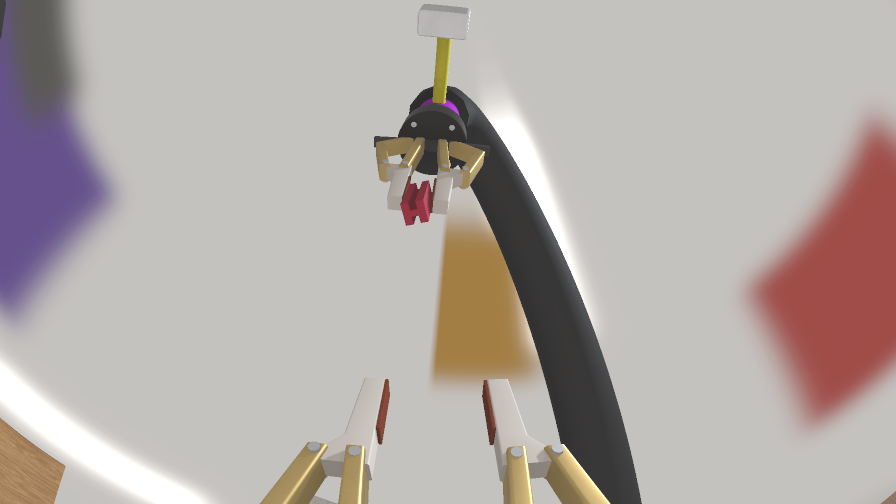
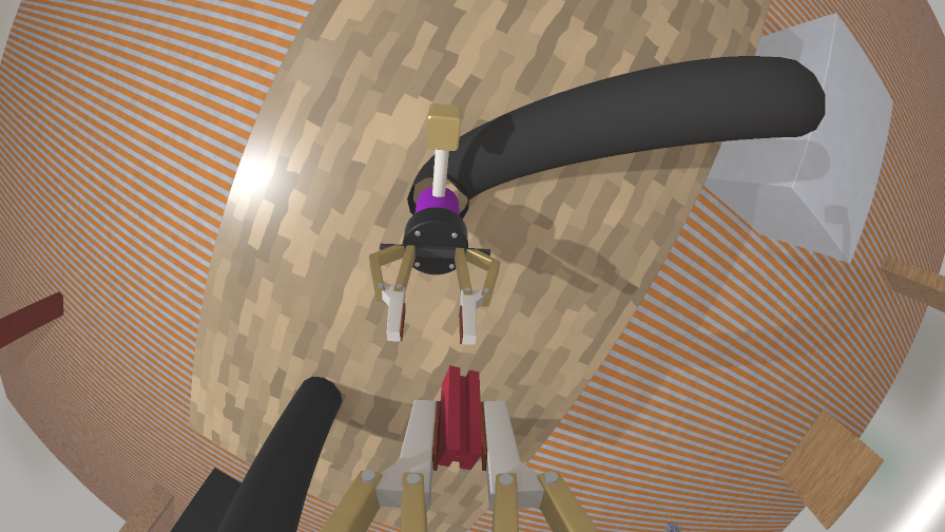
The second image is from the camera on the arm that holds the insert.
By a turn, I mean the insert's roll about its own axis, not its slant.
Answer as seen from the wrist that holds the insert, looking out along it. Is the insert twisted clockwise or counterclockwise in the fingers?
Clockwise
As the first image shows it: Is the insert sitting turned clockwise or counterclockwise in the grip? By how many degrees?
Counterclockwise, 17°
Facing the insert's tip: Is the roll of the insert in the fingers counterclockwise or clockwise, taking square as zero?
Counterclockwise
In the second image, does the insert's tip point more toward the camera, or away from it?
Away
